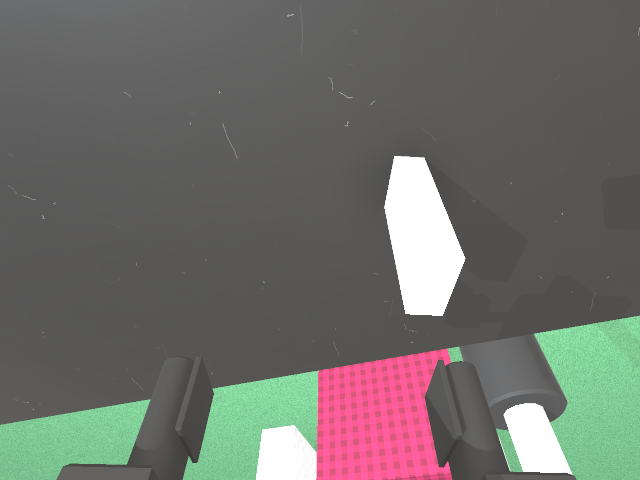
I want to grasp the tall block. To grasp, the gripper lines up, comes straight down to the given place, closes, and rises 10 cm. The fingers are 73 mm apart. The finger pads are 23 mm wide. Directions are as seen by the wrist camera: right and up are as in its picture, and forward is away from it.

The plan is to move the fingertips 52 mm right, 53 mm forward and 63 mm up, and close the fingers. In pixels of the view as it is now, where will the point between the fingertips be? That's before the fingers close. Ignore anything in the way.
(431, 201)

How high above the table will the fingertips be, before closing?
75 mm

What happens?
The fingers miss it, and close on air.

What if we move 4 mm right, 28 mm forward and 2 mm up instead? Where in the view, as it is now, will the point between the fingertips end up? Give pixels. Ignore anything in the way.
(328, 347)

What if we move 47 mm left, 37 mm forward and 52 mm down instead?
(208, 468)

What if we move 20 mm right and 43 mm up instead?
(378, 245)

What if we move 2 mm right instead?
(324, 377)

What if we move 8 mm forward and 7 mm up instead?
(319, 349)

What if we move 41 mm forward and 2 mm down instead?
(319, 347)

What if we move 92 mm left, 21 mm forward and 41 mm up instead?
(79, 250)

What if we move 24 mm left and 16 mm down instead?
(246, 424)
